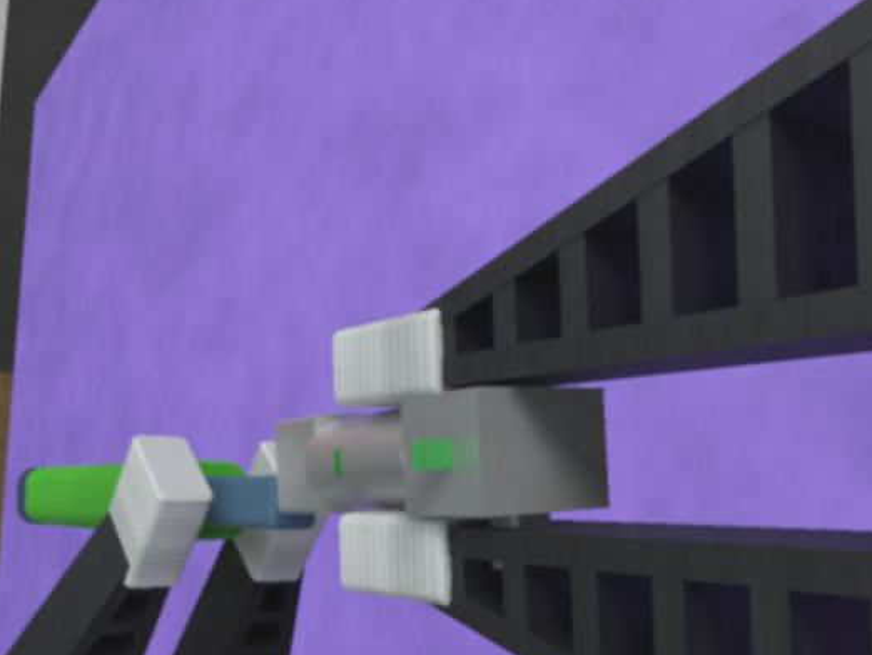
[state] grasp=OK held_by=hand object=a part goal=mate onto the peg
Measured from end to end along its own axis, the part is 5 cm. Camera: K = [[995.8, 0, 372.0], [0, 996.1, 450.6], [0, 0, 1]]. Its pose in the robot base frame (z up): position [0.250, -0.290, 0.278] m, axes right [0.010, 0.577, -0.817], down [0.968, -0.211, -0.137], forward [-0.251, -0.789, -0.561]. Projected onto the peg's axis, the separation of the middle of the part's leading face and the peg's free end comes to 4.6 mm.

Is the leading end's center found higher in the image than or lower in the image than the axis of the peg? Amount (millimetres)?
higher, 5.2 mm

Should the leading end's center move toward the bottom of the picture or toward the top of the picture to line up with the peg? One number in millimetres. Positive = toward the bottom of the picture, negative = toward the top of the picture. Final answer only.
+5.2

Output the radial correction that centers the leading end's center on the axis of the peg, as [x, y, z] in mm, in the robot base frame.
[5.2, -1.0, 0.1]

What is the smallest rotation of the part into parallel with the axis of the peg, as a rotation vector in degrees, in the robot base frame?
[-6, 1, 0]

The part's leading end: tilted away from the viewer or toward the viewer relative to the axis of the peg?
away

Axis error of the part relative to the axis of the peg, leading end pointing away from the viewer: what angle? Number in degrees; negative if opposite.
+6

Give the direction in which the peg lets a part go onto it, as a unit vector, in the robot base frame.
[-0.18, -0.98, 0.01]

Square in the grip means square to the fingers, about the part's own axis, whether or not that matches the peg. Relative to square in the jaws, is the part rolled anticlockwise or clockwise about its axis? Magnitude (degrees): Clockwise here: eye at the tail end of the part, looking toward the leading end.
0°

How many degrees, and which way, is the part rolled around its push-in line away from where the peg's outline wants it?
3° counterclockwise.

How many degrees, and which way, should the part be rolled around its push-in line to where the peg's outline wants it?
3° clockwise.

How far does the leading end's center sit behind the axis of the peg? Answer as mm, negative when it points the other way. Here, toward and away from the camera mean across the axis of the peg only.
+0.8

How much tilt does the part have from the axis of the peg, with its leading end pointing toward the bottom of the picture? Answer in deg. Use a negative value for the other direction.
+1

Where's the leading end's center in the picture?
[317, 465]

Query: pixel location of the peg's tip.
[295, 502]

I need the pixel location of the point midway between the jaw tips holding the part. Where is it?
[386, 458]

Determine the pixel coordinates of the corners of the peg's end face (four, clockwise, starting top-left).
[276, 480], [314, 481], [313, 524], [275, 525]

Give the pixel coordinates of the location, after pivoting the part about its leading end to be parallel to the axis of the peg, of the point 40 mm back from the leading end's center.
[515, 460]

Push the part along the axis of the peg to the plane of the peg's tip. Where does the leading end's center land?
[299, 466]

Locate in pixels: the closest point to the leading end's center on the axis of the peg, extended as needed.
[312, 503]
